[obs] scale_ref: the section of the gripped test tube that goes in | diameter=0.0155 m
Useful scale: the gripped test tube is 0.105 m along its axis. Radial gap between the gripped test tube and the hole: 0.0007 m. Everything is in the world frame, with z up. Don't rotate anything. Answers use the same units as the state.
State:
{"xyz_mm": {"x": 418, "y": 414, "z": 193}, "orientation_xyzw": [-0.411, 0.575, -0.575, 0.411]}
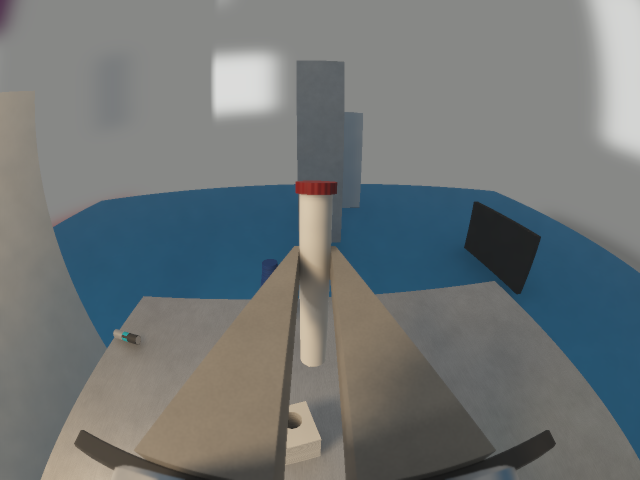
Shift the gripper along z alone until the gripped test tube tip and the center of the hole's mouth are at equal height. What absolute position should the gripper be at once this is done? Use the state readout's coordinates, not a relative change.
{"x": 418, "y": 414, "z": 114}
